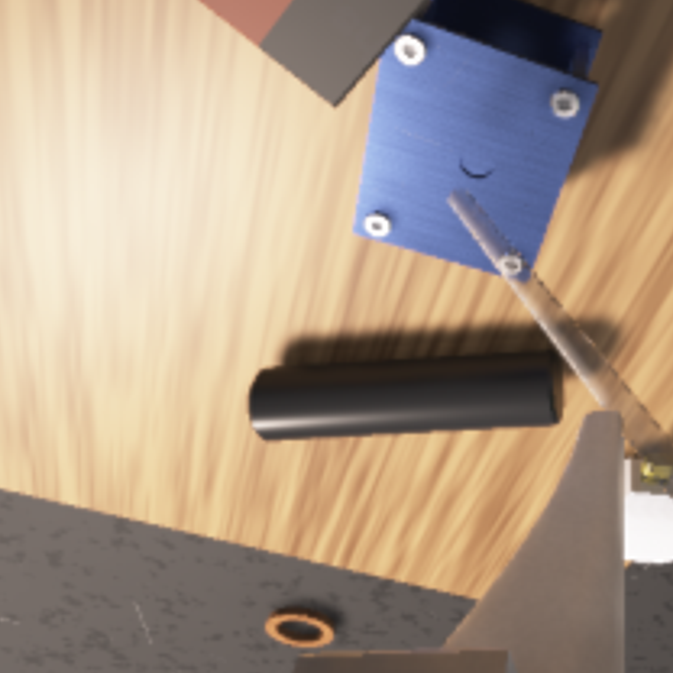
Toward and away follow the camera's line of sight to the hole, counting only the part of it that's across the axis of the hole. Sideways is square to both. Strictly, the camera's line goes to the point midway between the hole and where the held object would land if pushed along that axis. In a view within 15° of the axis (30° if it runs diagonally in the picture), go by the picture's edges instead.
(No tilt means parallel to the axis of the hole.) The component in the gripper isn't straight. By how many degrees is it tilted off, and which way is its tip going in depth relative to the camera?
15.3°, tip away from the camera
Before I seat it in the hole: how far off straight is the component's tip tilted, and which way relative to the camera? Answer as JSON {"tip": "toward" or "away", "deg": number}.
{"tip": "away", "deg": 15.3}
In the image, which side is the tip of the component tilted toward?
Left
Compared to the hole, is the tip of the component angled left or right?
Left.
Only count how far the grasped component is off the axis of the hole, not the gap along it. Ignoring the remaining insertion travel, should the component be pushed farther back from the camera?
Yes.
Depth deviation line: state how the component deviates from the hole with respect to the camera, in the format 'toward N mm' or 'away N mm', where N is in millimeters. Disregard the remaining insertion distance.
toward 2.2 mm
